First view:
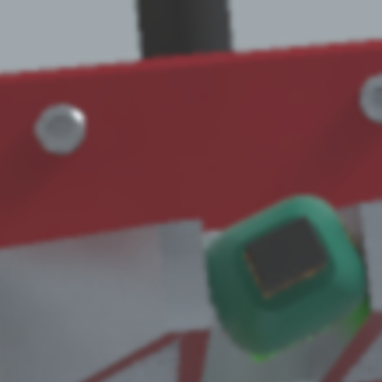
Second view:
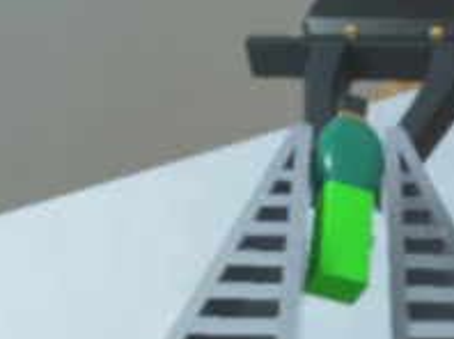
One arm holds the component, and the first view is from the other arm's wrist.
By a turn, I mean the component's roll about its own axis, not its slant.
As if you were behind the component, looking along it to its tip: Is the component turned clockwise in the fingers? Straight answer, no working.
yes

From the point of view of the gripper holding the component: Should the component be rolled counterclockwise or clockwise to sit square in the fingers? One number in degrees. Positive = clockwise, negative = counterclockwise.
-21

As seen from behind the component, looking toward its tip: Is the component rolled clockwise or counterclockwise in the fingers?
clockwise
